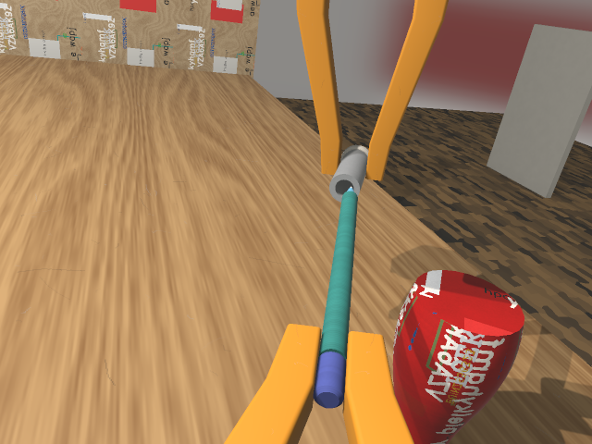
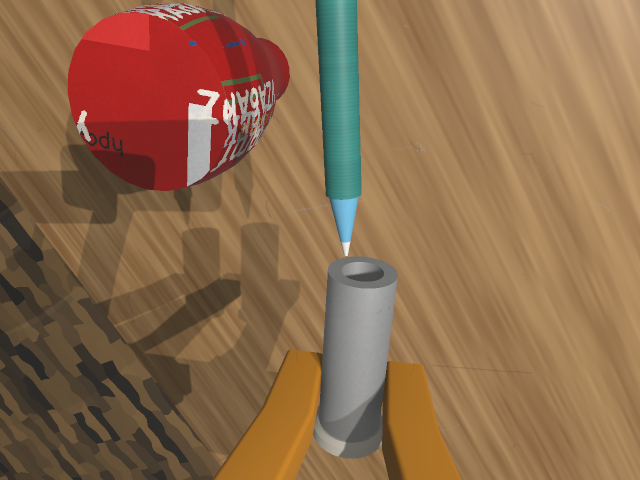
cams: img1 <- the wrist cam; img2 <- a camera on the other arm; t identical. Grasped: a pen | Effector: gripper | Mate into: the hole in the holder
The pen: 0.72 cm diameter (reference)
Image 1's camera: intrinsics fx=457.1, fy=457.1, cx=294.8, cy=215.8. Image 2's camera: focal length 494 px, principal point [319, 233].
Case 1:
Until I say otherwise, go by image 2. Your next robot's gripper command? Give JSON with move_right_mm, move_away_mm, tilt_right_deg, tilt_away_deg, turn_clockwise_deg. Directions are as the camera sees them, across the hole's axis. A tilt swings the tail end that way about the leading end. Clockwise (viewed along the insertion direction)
{"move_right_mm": 3.8, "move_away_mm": 3.1, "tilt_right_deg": 6, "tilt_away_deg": 0, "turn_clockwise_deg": 0}
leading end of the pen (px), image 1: [351, 187]
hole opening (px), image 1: [344, 188]
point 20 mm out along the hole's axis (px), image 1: [337, 204]
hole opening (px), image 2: [362, 271]
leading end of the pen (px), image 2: [346, 255]
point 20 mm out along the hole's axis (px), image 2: [370, 183]
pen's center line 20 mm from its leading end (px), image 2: [342, 162]
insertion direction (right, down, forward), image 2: [-0.05, 0.92, 0.39]
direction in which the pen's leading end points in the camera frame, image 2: [0.06, 0.93, 0.38]
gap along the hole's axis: 5.0 mm
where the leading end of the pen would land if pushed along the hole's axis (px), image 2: [344, 276]
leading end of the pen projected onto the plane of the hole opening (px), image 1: [352, 183]
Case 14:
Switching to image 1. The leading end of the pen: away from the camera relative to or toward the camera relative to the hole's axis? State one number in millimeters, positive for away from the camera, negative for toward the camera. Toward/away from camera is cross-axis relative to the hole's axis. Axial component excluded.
-4.1
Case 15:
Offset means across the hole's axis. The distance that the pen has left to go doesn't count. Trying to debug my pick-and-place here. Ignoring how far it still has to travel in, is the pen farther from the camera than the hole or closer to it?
Closer
